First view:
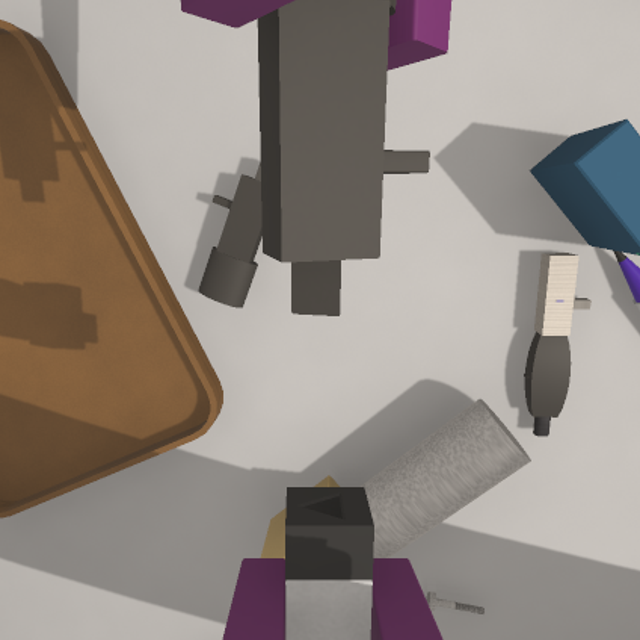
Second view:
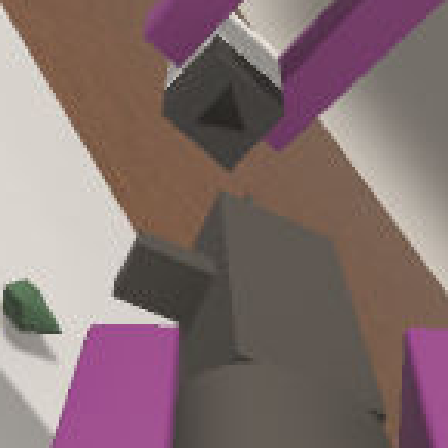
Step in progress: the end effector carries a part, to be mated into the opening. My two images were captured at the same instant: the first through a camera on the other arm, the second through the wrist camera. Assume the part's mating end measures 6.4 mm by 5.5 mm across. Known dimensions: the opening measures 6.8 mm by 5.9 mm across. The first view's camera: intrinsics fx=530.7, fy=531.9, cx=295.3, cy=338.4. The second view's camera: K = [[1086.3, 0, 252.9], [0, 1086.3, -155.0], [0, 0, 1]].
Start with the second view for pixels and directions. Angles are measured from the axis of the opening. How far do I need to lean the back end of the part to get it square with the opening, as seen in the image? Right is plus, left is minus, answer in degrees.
-3°
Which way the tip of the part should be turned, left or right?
It should be turned to the right.
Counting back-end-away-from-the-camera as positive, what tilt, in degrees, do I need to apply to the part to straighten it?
3 degrees
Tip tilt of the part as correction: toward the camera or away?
As correction, the tip should be tilted 3° toward the camera.
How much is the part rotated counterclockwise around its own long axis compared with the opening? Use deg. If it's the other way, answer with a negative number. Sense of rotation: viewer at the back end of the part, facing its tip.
16
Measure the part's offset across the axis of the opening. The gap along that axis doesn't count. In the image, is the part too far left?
No
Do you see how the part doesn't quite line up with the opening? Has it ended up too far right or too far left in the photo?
It's ended up too far right.
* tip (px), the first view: (318,312)
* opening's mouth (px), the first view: (327,505)
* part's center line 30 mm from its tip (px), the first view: (320,60)
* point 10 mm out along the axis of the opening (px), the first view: (328,442)
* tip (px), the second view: (249,222)
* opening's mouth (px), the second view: (223,114)
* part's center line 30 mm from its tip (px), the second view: (277,398)
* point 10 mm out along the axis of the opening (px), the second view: (223,147)
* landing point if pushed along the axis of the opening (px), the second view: (245,110)
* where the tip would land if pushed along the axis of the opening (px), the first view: (316,513)
